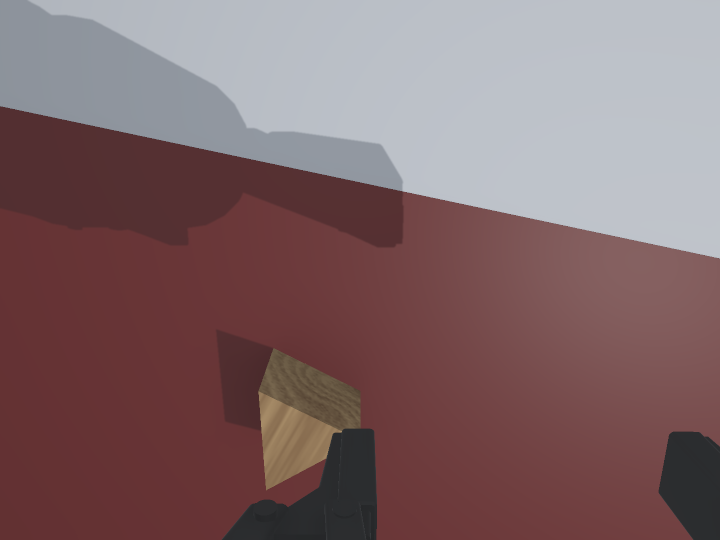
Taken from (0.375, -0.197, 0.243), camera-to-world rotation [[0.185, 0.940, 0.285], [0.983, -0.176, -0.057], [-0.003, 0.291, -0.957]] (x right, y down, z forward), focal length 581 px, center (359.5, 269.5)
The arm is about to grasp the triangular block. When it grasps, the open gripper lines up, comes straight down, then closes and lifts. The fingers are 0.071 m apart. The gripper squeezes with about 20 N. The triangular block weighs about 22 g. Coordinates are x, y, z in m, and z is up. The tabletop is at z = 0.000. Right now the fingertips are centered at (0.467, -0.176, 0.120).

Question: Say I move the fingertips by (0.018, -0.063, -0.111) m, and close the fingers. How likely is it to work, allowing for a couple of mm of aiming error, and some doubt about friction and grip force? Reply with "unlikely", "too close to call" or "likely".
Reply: too close to call
